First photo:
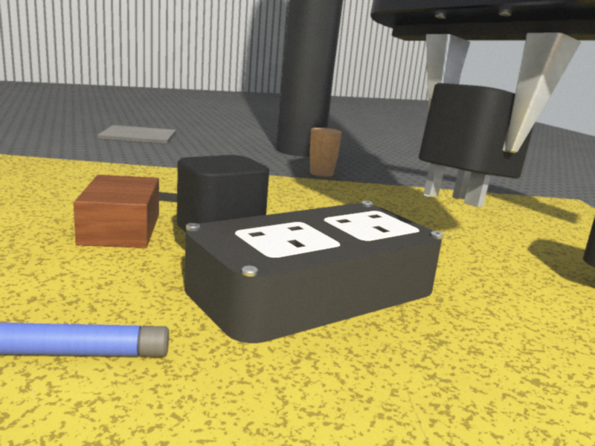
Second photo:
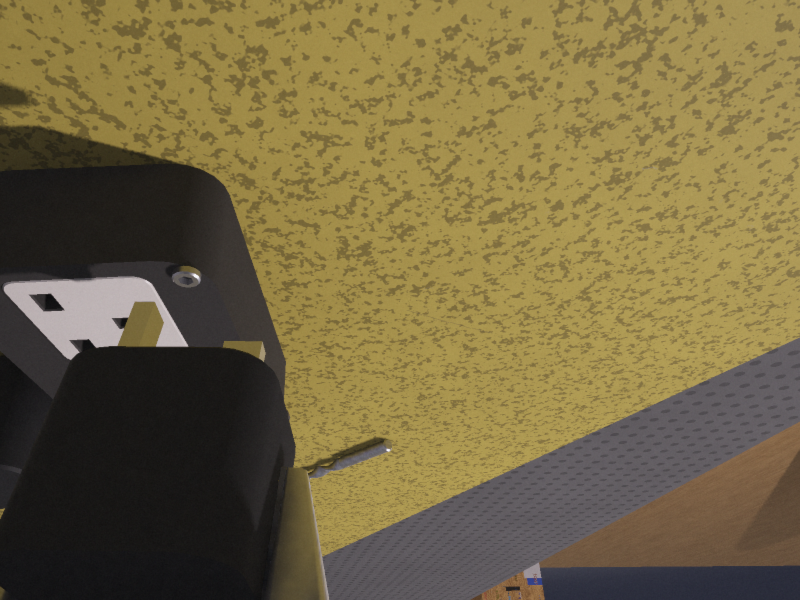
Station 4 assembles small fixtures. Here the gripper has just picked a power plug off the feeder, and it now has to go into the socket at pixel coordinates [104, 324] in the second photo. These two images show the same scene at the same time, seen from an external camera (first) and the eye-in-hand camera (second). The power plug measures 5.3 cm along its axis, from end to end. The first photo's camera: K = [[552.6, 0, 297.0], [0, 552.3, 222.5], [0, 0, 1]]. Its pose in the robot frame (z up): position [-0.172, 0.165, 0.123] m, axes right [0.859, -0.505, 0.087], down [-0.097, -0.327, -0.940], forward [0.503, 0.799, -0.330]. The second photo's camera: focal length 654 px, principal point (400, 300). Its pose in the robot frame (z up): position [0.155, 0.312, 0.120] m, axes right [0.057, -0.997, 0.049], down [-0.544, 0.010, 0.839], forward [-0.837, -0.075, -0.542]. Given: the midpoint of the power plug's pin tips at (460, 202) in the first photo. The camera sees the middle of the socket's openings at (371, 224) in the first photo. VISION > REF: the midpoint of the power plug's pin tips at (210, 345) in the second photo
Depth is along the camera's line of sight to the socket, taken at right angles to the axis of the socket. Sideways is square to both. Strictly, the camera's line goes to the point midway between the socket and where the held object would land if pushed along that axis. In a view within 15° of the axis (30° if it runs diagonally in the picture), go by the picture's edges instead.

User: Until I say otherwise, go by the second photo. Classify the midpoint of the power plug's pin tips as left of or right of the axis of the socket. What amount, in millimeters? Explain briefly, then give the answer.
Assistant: Leading end at (210, 345), socket at (104, 324)
Gap along the axis ≈ 20.6 mm
Pushed straight in, it lands at (220, 265)
Its miss has a component of 103.1 px right
Scale that way ≈ 4.39 px/mm
Offset = 103.1 / 4.39 = 23.5 mm
Answer: right, 23.5 mm

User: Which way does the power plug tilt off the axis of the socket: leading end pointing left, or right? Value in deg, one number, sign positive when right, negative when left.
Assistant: +7

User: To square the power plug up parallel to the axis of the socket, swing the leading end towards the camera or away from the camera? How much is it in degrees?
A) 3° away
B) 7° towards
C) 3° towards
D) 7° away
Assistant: B

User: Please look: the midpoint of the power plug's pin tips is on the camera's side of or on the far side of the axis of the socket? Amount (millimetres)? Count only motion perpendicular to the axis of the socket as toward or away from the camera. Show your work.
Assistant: The second photo: leading end at (210, 345), socket at (104, 324)
The first photo: leading end at (460, 202), socket at (371, 224)
Let g be the gap along the axis, d the offset away from the second photo's camera, and s the offset to the right in the second photo
s ≈ 23.5 mm
In the second photo it looks 0.5 mm out along the axis: 0.87 g + 0.48 d - 0.04 s = 0.5
In the first photo it looks 40.8 mm across the axis (right is positive): -0.93 d + 0.36 s = 40.8
Solving: g = 20.8 mm, d = -34.8 mm
Answer: camera's side, 34.8 mm
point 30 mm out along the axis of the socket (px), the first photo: (379, 168)
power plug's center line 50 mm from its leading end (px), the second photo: (143, 591)
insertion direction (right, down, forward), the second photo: [-0.05, -0.84, 0.54]
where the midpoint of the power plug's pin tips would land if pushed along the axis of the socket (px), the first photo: (452, 241)

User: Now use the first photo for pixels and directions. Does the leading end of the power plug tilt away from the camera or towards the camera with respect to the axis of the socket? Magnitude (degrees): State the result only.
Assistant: towards, 9°

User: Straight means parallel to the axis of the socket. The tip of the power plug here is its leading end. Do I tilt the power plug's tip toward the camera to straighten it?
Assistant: No.
